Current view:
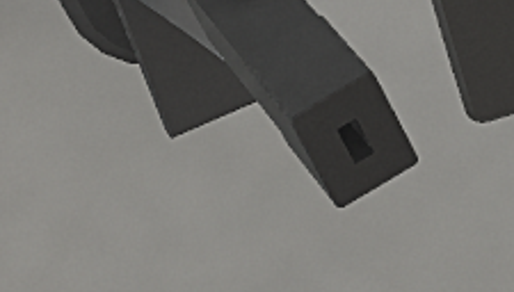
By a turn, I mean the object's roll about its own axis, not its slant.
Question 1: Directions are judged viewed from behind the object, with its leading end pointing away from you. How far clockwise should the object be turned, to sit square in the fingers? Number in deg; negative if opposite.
-7

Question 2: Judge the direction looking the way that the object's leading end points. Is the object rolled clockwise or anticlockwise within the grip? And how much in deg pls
clockwise, 7 degrees

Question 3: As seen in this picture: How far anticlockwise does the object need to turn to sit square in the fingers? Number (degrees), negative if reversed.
-7
